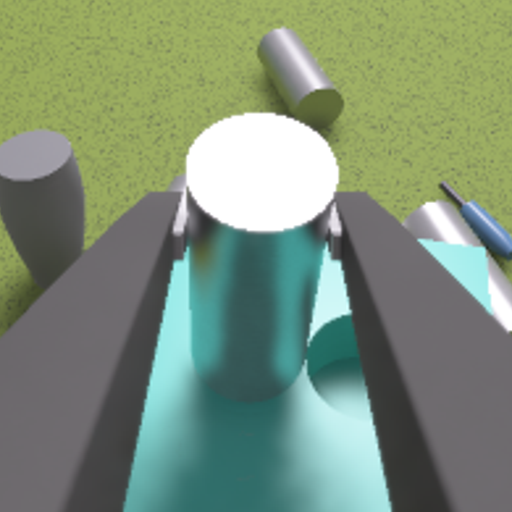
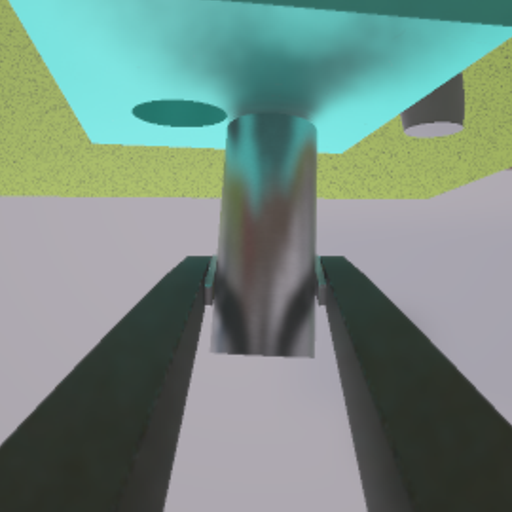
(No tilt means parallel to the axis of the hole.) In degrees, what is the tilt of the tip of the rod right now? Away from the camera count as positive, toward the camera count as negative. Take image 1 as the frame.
+7.3°
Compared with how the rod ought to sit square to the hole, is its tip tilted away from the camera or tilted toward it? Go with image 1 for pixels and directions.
Away from the camera
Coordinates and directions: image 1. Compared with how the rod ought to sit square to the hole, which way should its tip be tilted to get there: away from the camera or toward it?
Toward it
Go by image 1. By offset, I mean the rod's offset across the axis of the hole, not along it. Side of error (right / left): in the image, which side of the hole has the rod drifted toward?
Left
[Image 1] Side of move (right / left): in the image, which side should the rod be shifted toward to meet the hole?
Right
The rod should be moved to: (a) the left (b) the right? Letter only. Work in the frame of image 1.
b
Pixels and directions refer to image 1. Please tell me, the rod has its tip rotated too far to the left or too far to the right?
Too far to the left.
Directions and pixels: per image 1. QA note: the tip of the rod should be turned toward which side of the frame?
Right
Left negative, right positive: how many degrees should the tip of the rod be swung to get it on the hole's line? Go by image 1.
3.4°
